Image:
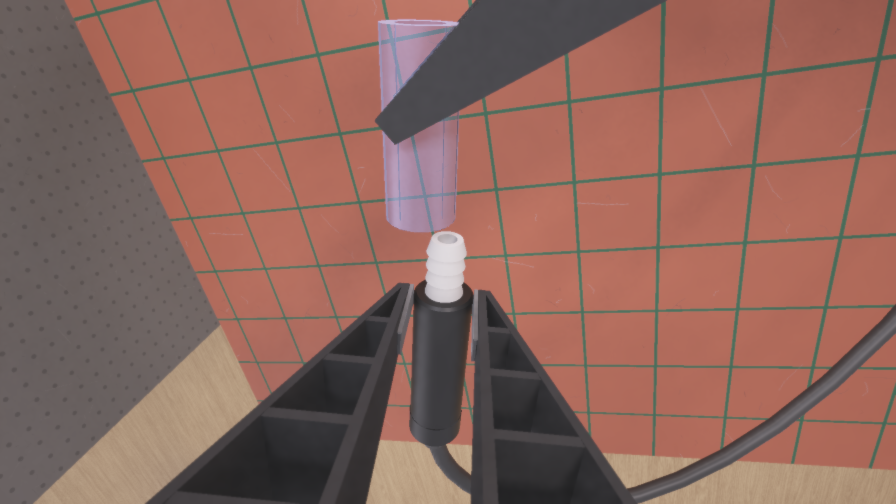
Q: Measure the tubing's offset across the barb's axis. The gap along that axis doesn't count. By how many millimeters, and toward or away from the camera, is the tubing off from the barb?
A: 2.1 mm away from the camera.

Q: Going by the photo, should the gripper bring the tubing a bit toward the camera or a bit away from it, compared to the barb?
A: A bit toward the camera, 2.1 mm.

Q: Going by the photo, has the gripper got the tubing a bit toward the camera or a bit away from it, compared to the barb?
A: A bit away from the camera, 2.1 mm.

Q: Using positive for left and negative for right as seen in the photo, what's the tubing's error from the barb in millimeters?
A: +5.8 mm

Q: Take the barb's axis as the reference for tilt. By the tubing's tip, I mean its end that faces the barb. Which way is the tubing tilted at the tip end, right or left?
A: Right

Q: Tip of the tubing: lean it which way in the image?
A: Left
